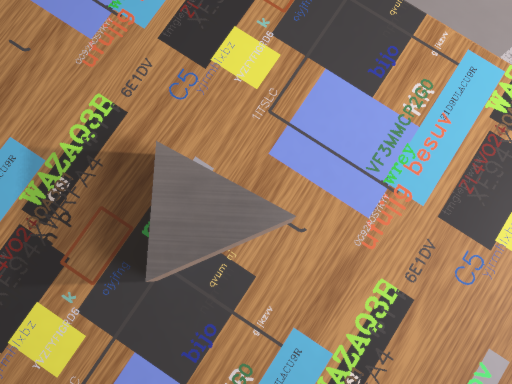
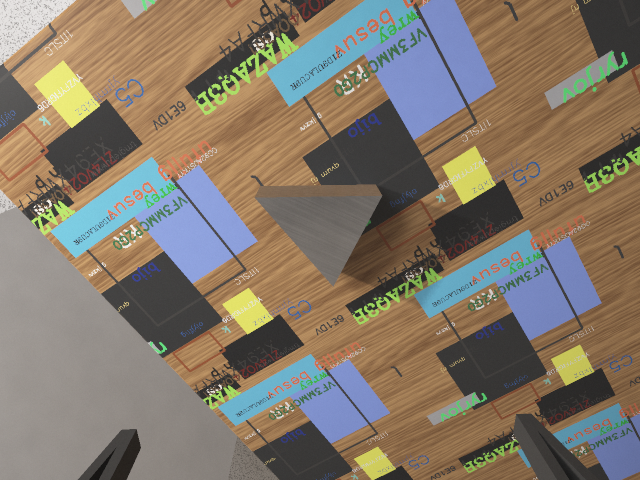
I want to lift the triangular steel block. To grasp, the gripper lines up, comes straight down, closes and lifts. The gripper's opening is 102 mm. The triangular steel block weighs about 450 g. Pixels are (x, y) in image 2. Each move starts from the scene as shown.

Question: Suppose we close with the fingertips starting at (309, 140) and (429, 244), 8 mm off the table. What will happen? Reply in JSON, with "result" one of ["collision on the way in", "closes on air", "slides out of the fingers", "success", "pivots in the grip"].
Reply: {"result": "slides out of the fingers"}

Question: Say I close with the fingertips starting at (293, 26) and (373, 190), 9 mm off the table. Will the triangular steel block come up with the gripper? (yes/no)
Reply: no
